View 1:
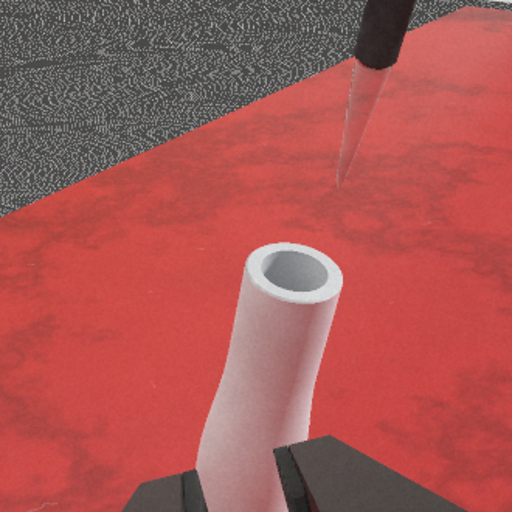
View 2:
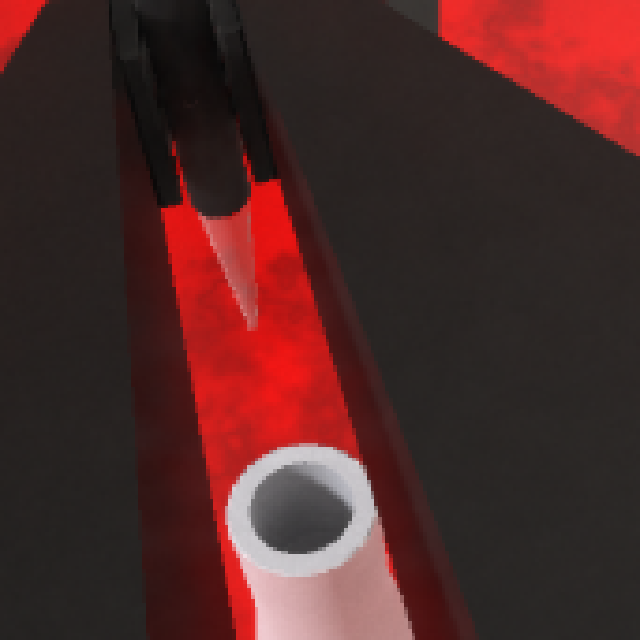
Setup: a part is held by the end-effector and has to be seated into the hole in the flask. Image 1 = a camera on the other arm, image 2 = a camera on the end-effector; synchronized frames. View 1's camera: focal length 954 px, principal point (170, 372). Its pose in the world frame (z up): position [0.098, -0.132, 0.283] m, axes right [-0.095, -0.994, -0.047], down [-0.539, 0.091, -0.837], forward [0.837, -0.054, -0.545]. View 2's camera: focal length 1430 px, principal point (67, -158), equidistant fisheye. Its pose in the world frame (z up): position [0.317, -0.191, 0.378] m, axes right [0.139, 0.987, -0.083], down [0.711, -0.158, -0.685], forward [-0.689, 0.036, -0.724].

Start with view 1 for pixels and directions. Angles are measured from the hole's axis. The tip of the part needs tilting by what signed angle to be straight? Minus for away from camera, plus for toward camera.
+4°
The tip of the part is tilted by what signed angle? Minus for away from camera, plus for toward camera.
-4°
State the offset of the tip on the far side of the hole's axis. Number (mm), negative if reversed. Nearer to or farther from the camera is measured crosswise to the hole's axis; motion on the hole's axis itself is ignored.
-11
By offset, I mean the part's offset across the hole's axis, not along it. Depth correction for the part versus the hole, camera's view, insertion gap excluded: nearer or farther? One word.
farther
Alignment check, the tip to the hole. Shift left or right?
left
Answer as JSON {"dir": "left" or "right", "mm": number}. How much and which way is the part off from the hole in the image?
{"dir": "right", "mm": 4}
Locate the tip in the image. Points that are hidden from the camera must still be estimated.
(338, 186)
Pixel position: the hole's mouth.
(294, 270)
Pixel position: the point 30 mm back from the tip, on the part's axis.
(385, 20)
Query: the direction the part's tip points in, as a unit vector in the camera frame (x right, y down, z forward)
[-0.10, 0.68, 0.73]
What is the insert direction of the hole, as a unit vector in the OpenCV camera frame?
[-0.10, 0.73, 0.68]
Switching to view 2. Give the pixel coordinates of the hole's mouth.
(301, 507)
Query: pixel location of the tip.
(253, 326)
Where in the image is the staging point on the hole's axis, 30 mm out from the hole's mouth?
(272, 397)
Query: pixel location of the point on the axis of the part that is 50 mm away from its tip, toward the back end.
(174, 16)
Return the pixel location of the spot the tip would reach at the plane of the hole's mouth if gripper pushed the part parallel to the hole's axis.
(281, 431)
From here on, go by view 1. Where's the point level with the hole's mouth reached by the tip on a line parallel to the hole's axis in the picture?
(307, 309)
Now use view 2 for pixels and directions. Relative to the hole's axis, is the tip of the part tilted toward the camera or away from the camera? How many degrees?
toward, 4°
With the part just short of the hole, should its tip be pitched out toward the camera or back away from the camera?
Back away from the camera
